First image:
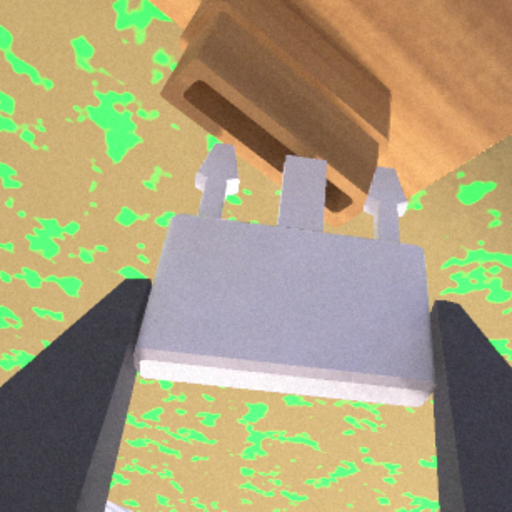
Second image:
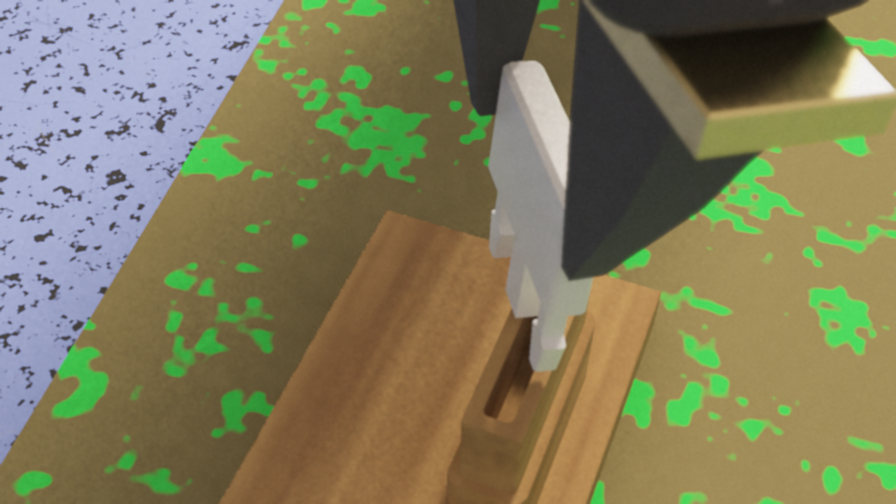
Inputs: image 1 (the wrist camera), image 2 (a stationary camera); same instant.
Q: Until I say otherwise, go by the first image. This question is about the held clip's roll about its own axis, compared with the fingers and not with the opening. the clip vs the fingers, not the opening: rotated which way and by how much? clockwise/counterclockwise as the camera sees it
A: clockwise, 5°
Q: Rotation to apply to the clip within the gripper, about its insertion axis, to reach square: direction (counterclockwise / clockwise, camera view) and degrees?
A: counterclockwise, 5°
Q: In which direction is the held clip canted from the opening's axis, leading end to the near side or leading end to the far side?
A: Near side
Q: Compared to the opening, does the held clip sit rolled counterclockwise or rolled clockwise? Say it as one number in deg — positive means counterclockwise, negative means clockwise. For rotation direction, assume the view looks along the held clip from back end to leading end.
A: 33
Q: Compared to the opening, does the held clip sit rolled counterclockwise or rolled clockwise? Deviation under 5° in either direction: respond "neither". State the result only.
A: Counterclockwise
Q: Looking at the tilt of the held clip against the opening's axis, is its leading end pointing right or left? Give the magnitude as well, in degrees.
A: 6° left
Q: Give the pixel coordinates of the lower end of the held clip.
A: x=305, y=163
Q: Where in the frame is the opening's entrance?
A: x=272, y=151
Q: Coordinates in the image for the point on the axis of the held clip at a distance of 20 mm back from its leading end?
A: x=296, y=258
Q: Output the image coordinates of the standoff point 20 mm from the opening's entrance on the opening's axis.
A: x=248, y=233
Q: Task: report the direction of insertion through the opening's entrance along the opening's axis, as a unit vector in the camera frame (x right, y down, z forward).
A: [0.11, -0.59, 0.80]
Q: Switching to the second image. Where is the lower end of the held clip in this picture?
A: x=521, y=304
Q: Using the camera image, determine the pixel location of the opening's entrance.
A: x=531, y=337
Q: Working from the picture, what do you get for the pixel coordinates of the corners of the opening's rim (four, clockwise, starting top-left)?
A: x=549, y=259, x=577, y=268, x=511, y=424, x=481, y=414
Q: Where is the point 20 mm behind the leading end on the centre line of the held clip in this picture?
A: x=536, y=221
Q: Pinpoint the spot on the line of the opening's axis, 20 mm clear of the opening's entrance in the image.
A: x=540, y=264
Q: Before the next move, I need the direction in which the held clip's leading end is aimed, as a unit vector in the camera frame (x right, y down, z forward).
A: [-0.10, 0.73, 0.67]
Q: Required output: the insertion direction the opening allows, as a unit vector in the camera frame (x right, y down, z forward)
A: [-0.03, 0.65, 0.76]
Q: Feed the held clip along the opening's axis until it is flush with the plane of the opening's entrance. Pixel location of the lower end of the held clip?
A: x=520, y=311
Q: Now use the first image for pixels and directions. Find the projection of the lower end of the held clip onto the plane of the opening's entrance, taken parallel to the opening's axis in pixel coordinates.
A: x=306, y=156
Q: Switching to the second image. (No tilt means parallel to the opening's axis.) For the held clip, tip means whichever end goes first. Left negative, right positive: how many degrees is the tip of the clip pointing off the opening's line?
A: -3°
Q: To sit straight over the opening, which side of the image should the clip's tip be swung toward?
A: Right
